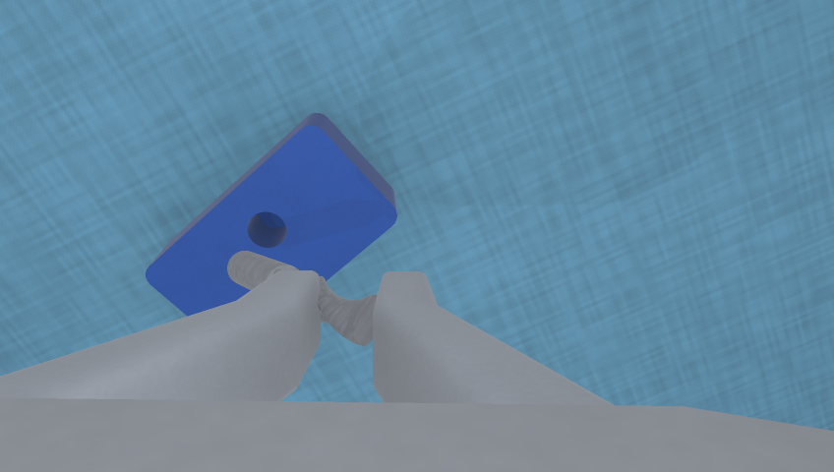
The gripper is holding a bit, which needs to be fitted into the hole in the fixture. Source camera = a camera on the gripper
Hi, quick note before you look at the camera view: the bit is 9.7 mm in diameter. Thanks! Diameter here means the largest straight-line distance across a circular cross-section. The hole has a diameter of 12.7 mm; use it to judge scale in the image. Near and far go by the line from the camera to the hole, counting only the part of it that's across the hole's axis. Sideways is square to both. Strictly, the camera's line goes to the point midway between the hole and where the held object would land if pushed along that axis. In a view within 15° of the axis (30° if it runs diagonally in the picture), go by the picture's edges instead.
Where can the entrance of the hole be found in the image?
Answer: x=266, y=230
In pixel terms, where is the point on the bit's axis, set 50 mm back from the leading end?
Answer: x=312, y=296
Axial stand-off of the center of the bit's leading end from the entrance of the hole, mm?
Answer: 28 mm
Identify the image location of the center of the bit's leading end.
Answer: x=243, y=267
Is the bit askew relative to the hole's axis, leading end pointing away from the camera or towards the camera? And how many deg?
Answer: Away, 26°
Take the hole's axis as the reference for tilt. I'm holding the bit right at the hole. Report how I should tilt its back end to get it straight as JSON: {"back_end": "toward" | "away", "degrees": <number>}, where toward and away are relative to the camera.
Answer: {"back_end": "away", "degrees": 26}
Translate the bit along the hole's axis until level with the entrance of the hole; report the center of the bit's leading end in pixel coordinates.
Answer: x=260, y=231
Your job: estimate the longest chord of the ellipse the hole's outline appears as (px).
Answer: 39 px
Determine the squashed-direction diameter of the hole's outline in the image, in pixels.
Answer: 35 px
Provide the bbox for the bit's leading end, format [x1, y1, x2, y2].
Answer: [229, 253, 256, 280]
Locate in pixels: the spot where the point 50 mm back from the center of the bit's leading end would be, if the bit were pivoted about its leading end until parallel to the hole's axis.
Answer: x=197, y=365
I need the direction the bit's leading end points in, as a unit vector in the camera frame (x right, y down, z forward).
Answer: [-0.54, -0.08, 0.84]
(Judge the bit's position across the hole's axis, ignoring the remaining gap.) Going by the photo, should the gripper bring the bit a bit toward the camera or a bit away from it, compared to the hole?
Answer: A bit toward the camera, 1 mm.
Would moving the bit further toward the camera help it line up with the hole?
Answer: Yes
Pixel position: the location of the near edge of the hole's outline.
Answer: x=274, y=213
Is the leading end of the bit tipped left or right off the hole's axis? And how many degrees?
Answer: Left, 19°
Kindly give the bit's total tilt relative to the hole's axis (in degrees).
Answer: 32°
